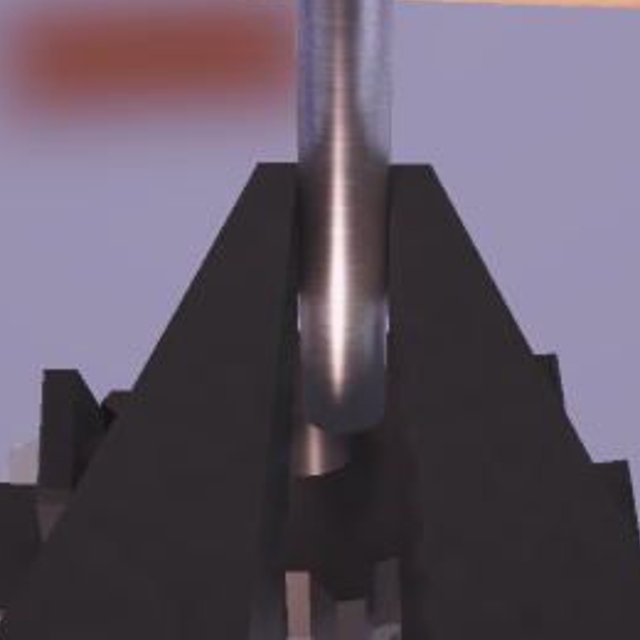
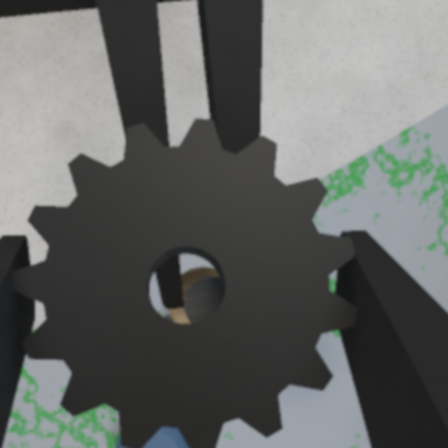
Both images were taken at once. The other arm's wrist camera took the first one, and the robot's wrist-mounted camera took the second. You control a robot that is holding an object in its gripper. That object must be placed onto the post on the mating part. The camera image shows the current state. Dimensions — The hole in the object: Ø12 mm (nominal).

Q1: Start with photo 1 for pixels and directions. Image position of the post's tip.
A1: (343, 407)
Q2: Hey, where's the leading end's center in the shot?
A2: (306, 444)
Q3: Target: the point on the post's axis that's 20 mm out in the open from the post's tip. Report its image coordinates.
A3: (342, 522)
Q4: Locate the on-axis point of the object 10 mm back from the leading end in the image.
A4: (308, 505)
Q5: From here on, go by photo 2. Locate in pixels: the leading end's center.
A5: (185, 289)
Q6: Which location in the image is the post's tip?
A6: (212, 304)
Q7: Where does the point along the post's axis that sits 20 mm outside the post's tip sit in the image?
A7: (217, 306)
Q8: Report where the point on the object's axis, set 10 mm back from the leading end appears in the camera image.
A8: (186, 285)
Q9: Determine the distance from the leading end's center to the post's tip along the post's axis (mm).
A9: 3.3
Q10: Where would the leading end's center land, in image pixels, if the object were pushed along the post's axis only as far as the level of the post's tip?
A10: (185, 289)
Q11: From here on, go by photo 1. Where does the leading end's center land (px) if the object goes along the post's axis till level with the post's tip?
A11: (305, 423)
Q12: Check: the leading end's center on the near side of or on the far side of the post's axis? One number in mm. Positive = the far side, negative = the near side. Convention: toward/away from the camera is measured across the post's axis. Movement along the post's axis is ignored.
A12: -2.9
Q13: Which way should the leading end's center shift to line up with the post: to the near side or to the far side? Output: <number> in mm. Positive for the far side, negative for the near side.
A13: 2.9
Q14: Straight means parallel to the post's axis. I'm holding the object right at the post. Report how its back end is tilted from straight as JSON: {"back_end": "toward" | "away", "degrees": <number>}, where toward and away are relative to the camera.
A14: {"back_end": "toward", "degrees": 4}
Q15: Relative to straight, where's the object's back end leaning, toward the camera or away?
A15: It's leaning toward the camera.
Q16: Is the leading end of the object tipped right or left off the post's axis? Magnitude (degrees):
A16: 1 degree left
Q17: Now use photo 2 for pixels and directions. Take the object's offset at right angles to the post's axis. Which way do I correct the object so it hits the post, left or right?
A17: right
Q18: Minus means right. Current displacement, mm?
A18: 4.6 mm
